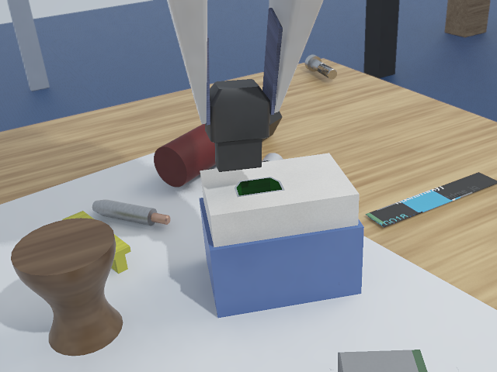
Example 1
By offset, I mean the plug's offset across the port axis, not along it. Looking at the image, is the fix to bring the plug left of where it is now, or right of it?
The fix is to bring it right.
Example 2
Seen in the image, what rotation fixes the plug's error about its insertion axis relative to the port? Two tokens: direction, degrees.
clockwise 5
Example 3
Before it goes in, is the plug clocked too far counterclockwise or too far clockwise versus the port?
counterclockwise
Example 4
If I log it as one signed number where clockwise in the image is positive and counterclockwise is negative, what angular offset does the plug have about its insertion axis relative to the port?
-5°
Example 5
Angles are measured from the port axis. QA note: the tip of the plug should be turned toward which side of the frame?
Right
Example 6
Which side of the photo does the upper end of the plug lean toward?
The right.
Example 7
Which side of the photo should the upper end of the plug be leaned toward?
The left.
